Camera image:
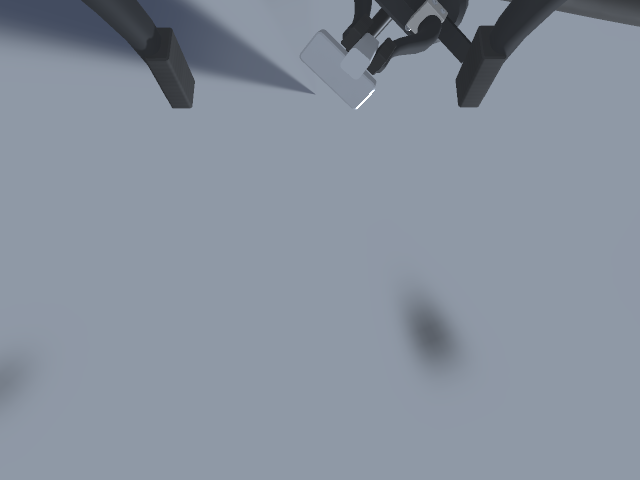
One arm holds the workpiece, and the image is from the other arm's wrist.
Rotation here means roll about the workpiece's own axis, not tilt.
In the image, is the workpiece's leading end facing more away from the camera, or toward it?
toward
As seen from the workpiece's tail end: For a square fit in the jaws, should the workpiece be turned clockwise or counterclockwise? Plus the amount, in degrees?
counterclockwise, 4°
